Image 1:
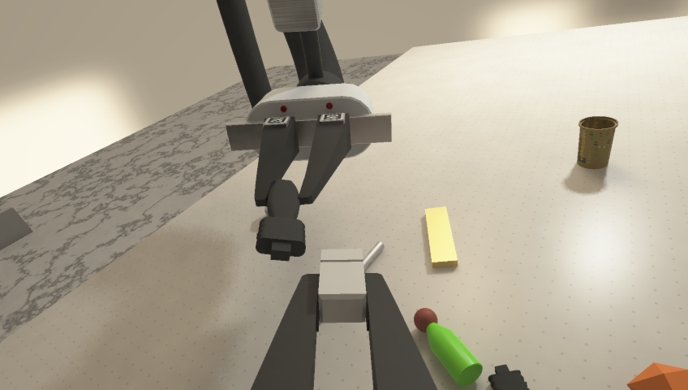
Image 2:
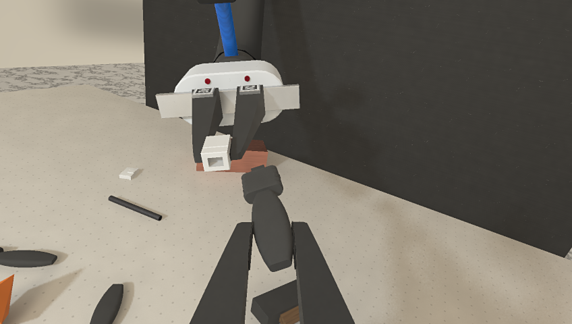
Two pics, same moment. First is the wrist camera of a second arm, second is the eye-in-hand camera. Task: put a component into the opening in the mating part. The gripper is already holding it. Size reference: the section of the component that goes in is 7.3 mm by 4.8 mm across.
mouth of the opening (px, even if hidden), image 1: (341, 261)
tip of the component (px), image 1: (280, 255)
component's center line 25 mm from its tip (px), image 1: (282, 222)
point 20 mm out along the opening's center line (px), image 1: (341, 231)
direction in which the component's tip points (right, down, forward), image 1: [0.12, 0.45, -0.89]
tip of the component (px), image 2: (258, 169)
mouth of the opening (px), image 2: (215, 162)
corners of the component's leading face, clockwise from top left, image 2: (250, 168), (263, 164), (266, 171), (253, 175)
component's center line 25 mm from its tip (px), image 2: (264, 196)
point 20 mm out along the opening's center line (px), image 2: (211, 181)
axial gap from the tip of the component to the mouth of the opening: 7.7 mm
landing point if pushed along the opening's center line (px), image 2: (258, 162)
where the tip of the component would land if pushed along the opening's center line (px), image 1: (277, 268)
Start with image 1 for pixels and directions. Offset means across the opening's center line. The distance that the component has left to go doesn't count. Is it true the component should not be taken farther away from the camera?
Yes
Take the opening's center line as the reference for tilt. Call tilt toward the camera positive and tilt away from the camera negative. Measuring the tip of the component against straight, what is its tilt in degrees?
+2°
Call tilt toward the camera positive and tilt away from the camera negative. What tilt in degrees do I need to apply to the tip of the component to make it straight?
-2°
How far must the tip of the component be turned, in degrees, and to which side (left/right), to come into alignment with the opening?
6 degrees, left
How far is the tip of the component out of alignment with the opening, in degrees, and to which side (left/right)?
6 degrees, right
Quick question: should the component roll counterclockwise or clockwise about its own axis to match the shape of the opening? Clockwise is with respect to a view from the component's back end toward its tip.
clockwise
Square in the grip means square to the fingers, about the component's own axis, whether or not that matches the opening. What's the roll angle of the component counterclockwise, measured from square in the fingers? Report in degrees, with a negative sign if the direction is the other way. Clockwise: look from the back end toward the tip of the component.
15
